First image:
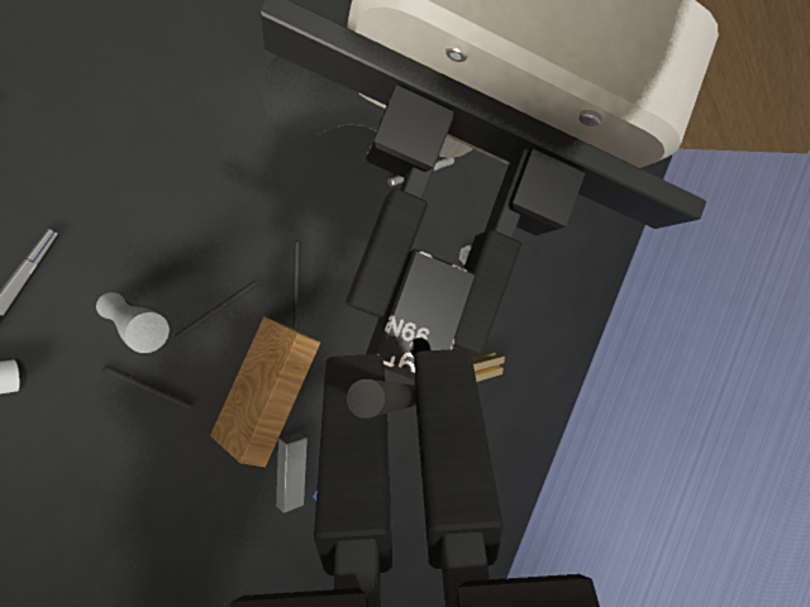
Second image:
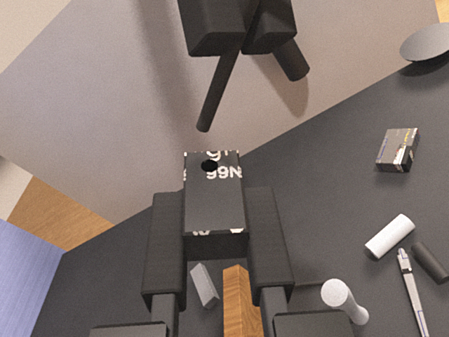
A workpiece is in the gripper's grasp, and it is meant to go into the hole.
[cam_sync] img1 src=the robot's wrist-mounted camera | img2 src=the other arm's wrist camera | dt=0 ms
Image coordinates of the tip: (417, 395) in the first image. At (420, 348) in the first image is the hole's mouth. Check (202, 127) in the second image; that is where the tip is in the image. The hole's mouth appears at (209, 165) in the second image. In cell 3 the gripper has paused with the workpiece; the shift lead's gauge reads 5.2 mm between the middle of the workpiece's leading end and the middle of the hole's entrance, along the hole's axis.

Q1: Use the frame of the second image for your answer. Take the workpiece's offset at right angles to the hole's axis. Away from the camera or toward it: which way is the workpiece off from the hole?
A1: away
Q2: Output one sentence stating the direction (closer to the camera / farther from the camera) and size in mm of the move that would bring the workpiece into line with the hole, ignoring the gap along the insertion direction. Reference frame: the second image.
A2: Move it 10.6 mm closer to the camera.
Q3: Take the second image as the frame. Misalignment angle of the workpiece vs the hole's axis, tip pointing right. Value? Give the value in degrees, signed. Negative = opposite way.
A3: -20
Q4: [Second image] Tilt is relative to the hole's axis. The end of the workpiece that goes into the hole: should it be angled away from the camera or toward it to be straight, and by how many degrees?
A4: Away from the camera, 4°
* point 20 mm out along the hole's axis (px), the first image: (446, 345)
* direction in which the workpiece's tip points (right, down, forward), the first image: [0.11, 0.16, 0.98]
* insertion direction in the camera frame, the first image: [-0.23, 0.11, 0.97]
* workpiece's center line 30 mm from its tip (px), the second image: (237, 32)
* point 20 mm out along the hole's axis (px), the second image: (206, 112)
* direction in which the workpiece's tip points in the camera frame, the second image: [-0.32, 0.67, 0.66]
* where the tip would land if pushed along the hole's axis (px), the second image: (203, 140)
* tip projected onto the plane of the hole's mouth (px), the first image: (411, 394)
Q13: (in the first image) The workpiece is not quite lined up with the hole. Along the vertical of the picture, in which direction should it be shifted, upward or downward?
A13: Upward
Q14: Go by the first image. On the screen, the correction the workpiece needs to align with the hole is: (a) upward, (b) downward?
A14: (a) upward
